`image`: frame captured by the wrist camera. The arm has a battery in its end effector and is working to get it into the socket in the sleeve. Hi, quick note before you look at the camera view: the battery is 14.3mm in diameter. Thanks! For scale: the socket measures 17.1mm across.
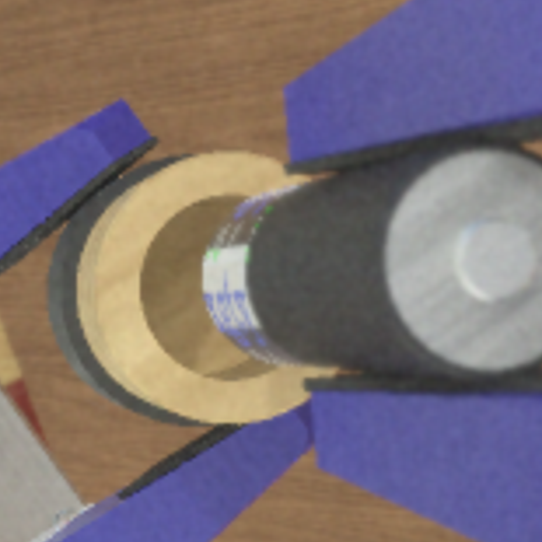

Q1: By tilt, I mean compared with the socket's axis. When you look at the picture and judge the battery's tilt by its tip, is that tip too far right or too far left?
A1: The tip is too far left.

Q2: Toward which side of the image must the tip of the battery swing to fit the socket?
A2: Right

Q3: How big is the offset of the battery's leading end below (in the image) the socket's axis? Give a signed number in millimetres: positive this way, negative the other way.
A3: -0.6

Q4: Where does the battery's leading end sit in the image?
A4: [287, 277]

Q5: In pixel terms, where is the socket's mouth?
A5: [232, 287]

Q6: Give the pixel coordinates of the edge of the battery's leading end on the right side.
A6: [371, 277]

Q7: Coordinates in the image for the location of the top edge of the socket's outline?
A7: [232, 194]

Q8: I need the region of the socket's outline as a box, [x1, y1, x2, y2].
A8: [139, 194, 323, 380]

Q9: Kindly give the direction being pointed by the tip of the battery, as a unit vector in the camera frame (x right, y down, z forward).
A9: [-0.25, 0.06, 0.96]

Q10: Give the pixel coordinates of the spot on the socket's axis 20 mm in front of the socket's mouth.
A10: [267, 284]

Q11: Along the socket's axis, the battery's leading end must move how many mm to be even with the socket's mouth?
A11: Hard to tell from nearly end-on: roughly 18 to 38 mm. A side view would settle it.

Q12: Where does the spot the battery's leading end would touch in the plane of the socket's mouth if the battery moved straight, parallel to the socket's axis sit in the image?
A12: [243, 281]

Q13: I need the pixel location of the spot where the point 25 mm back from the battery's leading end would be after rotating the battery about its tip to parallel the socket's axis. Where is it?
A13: [349, 271]
